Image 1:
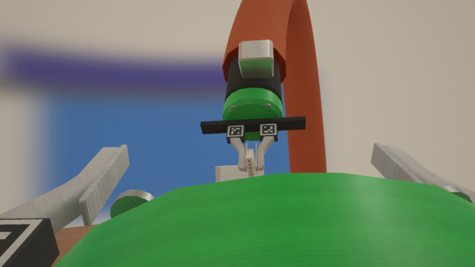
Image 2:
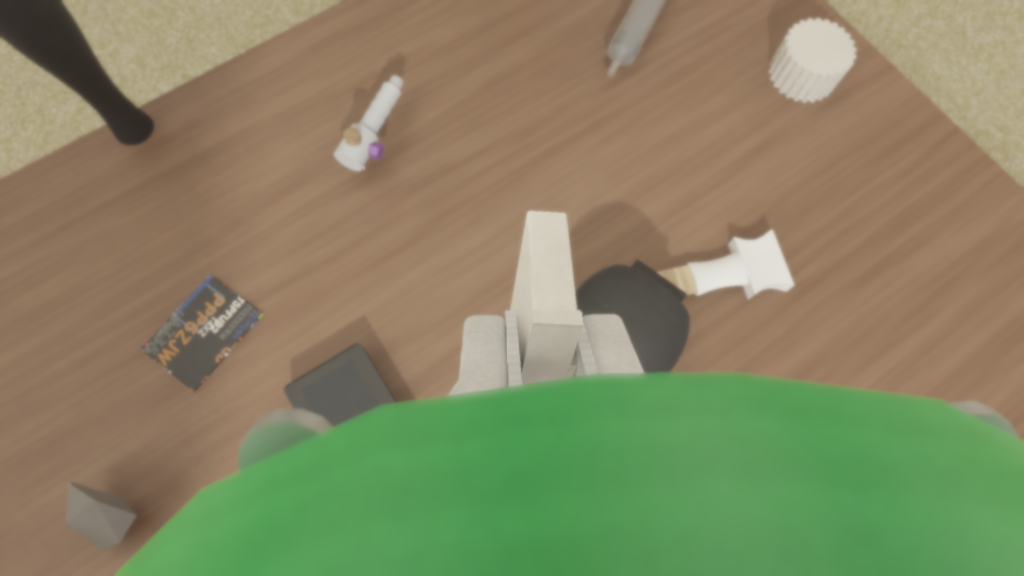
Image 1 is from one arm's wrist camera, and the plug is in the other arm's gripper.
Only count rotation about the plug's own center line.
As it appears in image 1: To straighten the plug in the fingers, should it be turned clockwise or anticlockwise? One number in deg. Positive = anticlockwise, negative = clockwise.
-5
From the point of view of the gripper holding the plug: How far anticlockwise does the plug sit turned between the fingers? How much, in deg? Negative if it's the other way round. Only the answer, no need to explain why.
-5
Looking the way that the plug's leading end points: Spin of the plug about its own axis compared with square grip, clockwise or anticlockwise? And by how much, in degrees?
clockwise, 5°
